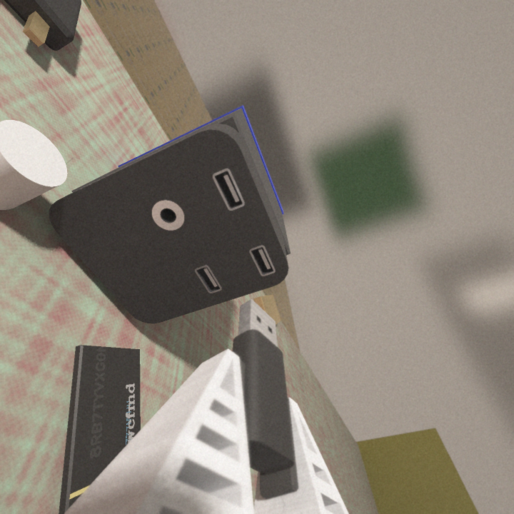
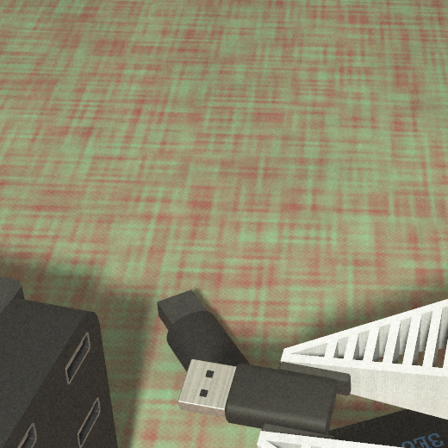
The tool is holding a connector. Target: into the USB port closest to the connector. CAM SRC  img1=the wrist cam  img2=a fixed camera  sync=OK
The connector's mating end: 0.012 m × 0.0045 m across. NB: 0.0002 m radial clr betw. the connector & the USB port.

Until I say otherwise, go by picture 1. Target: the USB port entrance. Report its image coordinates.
(262, 261)

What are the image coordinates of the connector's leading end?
(258, 313)

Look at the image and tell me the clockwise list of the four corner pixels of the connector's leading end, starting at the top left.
(239, 305), (251, 298), (275, 321), (264, 327)

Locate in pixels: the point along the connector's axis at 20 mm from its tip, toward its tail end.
(258, 374)

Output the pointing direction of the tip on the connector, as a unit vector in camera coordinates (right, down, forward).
[0.00, -0.53, 0.85]

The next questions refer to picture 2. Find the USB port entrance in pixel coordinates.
(78, 357)

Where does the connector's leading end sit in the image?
(185, 383)

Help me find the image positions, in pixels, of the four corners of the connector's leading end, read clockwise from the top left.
(191, 358), (193, 367), (179, 409), (177, 401)

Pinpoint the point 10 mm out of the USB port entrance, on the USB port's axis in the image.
(115, 365)

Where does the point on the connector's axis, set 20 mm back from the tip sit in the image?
(264, 397)

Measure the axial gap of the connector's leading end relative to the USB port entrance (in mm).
28

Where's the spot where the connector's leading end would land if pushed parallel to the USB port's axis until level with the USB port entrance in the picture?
(79, 363)

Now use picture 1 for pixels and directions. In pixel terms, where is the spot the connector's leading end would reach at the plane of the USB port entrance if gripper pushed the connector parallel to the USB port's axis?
(257, 263)

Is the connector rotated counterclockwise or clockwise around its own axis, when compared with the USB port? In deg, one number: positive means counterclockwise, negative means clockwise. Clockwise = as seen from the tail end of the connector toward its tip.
15.7

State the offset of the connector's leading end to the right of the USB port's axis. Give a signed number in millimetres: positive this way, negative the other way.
-2

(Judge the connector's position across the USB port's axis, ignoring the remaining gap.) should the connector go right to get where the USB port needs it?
yes

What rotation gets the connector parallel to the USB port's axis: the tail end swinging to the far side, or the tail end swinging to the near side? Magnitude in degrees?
1.0° to the near side

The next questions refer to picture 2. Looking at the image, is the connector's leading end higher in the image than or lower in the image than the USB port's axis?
lower

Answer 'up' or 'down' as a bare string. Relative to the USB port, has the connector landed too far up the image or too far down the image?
down
